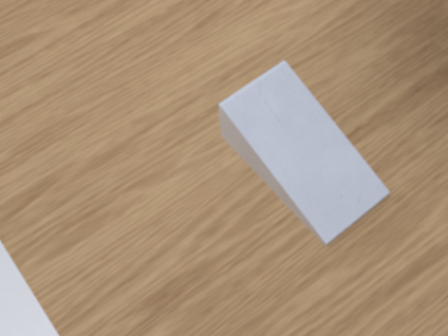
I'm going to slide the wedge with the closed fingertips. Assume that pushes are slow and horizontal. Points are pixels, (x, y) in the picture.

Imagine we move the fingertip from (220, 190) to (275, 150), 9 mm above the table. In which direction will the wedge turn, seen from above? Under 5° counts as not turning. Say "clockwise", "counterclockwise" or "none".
none
